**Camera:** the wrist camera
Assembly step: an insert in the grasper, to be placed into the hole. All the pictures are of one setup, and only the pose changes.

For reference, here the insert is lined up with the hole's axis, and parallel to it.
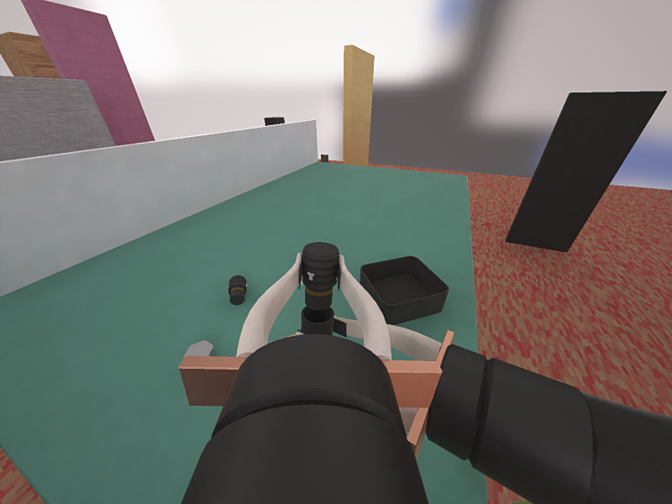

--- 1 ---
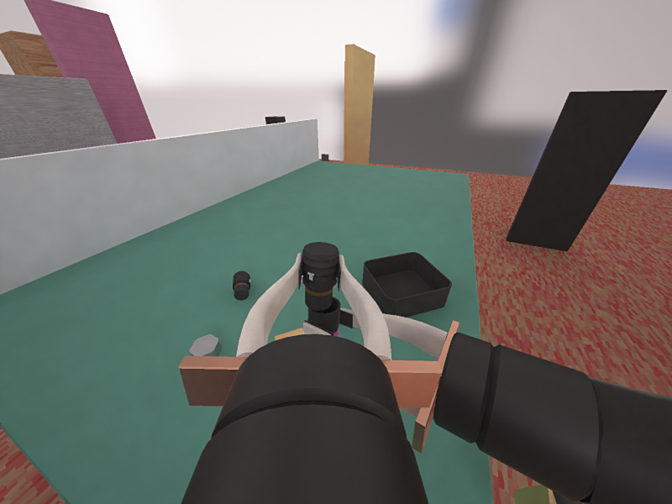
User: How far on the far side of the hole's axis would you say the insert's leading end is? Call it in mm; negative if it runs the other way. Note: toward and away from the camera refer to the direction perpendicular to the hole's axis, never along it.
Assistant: -5.7
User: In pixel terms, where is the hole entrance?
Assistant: (324, 304)
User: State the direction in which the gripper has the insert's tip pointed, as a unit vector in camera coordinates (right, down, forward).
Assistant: [-0.07, 0.91, 0.40]
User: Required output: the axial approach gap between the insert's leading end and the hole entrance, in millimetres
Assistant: 5.7 mm
